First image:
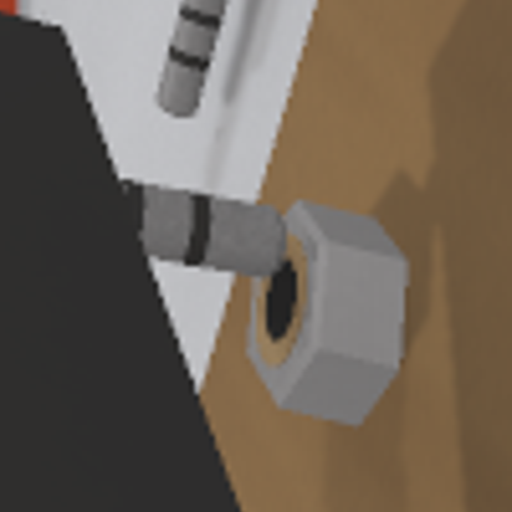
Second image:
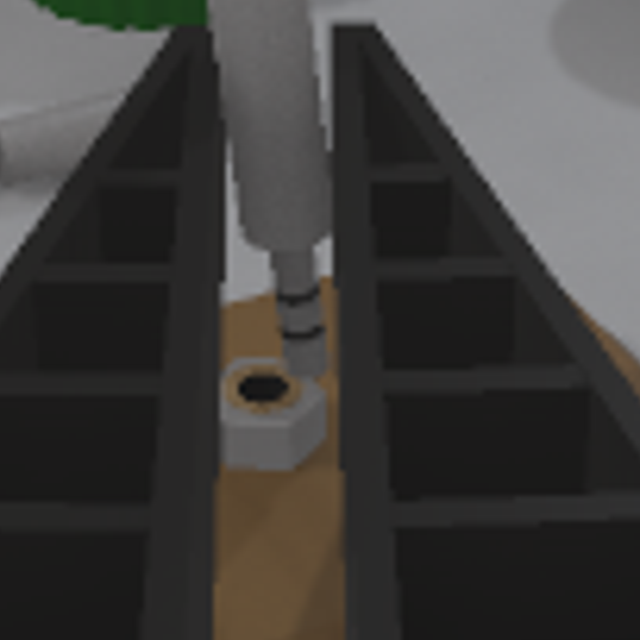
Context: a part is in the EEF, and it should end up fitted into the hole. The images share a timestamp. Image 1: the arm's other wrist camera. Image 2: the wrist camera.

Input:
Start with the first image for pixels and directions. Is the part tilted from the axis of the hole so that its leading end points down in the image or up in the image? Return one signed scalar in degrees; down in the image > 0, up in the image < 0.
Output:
-3

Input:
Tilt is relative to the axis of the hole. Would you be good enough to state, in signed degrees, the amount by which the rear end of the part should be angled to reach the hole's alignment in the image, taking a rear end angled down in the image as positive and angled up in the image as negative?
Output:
-3°

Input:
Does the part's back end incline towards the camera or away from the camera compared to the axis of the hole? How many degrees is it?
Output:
away, 4°

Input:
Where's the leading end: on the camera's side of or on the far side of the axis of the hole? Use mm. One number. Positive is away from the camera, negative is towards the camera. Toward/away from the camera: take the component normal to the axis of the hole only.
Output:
-2.6

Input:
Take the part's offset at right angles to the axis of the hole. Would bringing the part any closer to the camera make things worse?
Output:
Yes
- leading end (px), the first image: [279, 244]
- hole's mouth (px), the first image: [281, 299]
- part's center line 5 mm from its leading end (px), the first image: [185, 227]
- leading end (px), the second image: [308, 371]
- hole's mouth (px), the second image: [262, 388]
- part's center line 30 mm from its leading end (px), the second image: [264, 43]
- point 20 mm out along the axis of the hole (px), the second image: [256, 178]
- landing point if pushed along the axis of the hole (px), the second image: [308, 387]
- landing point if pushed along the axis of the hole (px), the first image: [308, 251]
